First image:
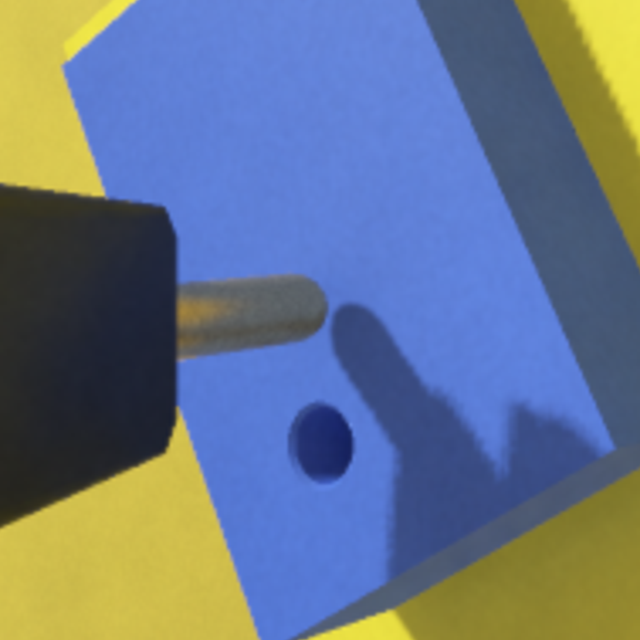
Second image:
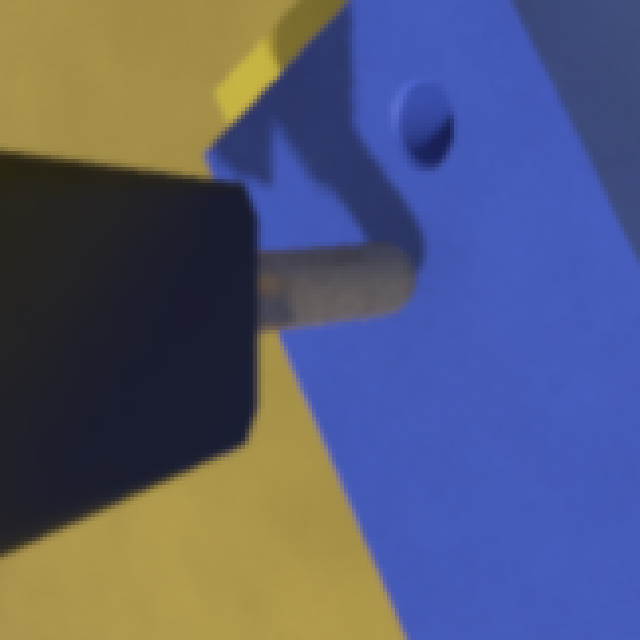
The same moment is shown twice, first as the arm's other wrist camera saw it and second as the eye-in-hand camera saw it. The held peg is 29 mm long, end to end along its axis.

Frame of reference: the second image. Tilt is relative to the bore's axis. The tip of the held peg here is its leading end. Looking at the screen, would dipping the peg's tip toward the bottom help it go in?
No
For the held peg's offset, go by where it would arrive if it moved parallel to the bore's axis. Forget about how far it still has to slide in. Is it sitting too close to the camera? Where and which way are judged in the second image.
No
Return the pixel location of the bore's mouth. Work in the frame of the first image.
(320, 445)
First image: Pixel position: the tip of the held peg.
(318, 305)
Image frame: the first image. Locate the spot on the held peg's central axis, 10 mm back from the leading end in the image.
(201, 318)
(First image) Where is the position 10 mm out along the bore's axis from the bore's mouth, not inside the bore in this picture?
(210, 464)
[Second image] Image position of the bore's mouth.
(422, 124)
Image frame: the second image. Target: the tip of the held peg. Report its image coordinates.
(406, 276)
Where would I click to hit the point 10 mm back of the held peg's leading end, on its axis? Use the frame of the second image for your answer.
(283, 289)
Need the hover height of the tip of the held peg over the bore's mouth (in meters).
0.0016
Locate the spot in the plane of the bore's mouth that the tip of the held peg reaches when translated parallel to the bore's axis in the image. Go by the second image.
(423, 273)
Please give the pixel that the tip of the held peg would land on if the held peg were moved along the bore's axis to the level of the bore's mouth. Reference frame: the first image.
(333, 304)
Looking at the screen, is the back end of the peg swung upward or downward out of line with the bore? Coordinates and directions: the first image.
downward
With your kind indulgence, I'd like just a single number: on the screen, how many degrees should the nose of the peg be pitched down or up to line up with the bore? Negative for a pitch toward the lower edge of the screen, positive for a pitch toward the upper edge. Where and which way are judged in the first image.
-3°
